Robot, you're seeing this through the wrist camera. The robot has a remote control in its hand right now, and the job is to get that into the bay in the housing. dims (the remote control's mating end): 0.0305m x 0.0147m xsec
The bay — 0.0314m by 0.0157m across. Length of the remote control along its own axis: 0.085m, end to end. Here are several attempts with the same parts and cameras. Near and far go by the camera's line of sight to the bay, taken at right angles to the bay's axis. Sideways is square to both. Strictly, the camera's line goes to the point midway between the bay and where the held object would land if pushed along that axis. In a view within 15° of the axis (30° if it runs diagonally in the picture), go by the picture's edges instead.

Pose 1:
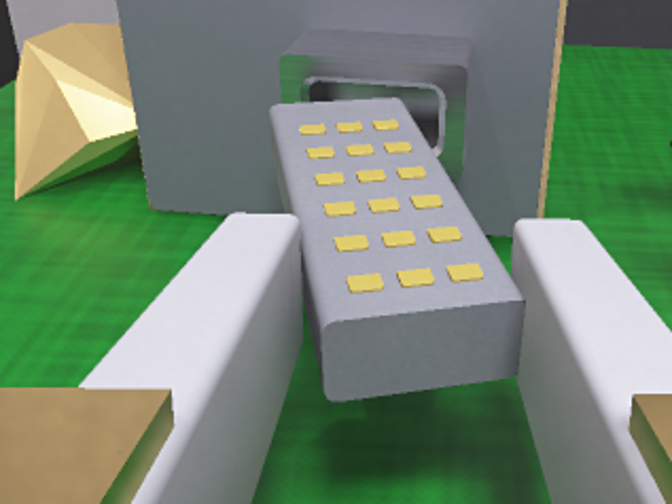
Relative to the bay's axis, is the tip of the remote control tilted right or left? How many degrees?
Left, 18.6°

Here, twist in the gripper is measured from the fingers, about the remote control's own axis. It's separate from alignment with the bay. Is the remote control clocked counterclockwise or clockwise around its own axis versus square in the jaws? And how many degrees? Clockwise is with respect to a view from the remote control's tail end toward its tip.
0.0°

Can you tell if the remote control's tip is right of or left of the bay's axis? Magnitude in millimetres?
Left, 5.6 mm

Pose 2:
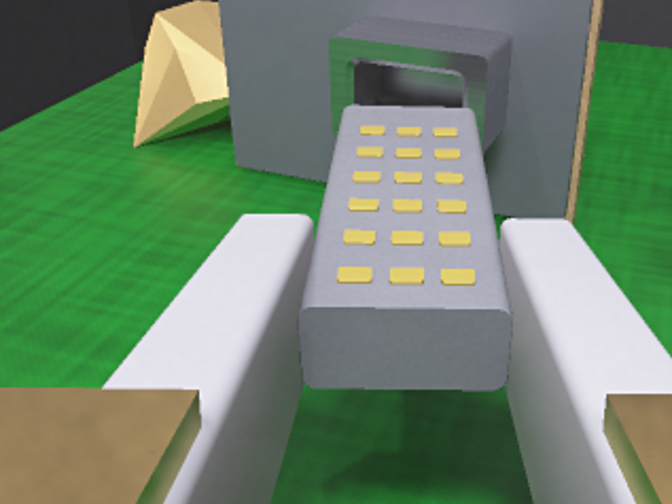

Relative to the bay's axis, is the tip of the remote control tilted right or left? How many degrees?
Left, 20.7°

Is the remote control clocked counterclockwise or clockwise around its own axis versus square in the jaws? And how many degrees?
0.0°

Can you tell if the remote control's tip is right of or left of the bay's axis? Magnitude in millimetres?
Right, 12.6 mm

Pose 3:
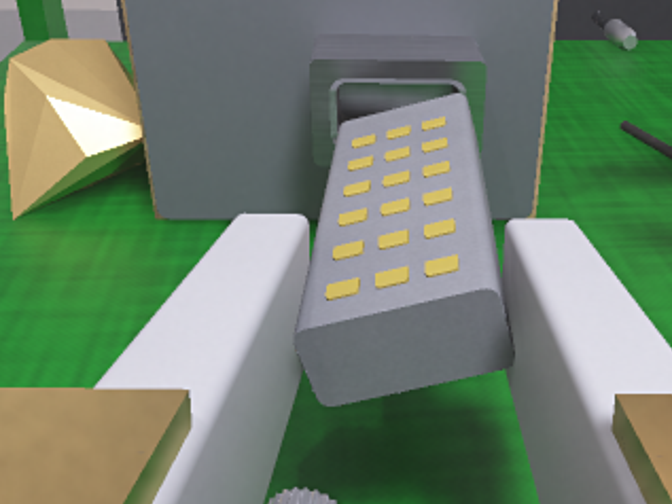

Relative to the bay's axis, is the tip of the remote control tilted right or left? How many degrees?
Right, 2.4°

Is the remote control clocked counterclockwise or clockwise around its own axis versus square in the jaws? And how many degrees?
Counterclockwise, 16.2°

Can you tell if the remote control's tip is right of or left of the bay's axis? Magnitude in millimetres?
Right, 2.1 mm

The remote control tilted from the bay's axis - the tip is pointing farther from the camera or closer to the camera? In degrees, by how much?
Farther, 0.1°
